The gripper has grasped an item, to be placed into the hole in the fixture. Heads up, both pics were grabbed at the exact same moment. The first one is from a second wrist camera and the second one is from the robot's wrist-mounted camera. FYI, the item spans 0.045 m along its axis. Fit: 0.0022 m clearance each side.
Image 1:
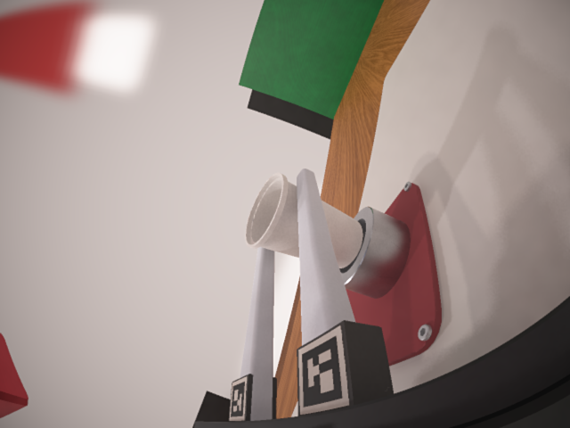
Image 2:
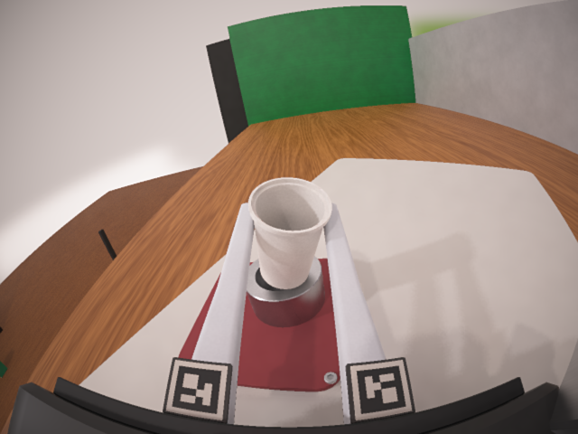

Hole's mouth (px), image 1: (351, 245)
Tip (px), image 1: (344, 243)
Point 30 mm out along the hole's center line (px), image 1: (297, 224)
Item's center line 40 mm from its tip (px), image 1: (272, 213)
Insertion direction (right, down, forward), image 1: [0.93, 0.37, 0.02]
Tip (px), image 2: (284, 268)
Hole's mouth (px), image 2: (281, 272)
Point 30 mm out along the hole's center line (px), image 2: (269, 224)
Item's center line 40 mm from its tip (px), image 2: (289, 210)
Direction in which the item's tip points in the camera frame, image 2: [-0.06, 0.72, 0.69]
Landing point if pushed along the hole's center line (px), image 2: (286, 276)
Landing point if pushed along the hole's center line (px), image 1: (354, 247)
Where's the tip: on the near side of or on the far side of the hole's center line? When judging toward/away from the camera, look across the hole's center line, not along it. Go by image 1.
Near side
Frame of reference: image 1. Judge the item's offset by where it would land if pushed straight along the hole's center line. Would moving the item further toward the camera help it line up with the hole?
No
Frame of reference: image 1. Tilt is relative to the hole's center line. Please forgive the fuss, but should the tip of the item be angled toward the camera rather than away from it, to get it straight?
Yes
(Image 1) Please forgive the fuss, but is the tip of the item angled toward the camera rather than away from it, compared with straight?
No
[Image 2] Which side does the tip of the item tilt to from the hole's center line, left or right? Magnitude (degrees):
Left, 10°
